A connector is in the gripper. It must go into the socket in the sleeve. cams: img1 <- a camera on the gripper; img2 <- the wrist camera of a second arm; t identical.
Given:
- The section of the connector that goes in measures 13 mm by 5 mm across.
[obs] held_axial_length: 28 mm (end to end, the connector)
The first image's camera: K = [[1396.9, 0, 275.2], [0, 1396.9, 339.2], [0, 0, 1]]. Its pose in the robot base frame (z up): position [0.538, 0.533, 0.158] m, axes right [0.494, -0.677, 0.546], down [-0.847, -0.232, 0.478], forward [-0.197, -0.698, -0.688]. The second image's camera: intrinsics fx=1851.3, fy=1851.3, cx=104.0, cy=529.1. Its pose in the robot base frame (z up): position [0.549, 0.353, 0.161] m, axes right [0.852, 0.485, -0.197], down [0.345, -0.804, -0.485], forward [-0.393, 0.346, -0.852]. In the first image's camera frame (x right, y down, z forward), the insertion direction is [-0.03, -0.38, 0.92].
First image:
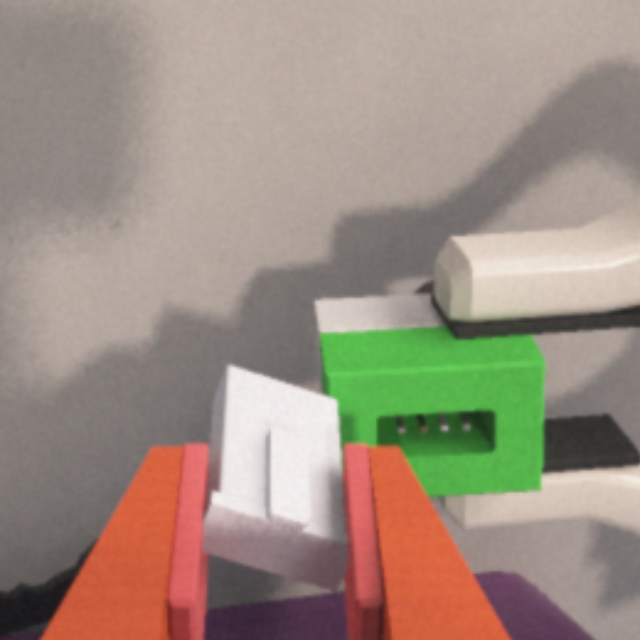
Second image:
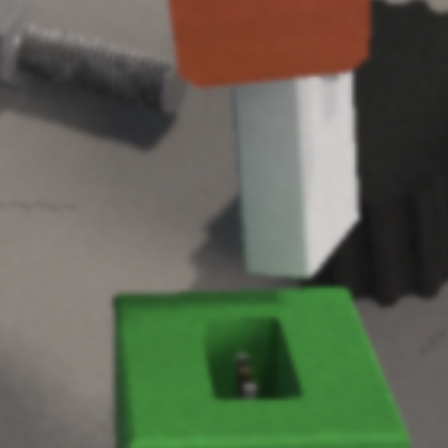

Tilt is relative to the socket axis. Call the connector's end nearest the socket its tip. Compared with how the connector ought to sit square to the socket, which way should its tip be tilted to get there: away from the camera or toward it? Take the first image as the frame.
Away from the camera

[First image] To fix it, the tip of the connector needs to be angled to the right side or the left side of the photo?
It needs to be angled to the left side.

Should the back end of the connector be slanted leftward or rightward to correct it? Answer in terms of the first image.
It should be slanted rightward.

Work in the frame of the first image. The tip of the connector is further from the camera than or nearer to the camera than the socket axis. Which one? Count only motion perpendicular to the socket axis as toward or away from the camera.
nearer

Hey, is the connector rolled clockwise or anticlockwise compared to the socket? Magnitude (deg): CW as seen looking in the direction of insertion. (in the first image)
23° clockwise

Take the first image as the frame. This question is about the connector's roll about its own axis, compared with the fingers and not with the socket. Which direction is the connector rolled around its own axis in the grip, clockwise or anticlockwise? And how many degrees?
21° clockwise

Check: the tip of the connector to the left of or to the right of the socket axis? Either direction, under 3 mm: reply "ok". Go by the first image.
left

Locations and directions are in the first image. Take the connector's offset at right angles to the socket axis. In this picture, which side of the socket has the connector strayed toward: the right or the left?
It has strayed toward the left.
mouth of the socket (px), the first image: (436, 434)
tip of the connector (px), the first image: (275, 399)
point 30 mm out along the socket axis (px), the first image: (478, 577)
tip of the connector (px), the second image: (303, 248)
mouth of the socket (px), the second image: (248, 356)
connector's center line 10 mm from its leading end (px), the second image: (295, 111)
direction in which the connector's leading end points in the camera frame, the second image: [0.10, 0.89, 0.45]
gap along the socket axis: 0.8 mm
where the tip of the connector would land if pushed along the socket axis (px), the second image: (302, 258)
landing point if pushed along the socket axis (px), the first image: (275, 396)

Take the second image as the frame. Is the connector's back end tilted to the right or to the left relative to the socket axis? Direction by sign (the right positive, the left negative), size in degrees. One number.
-5
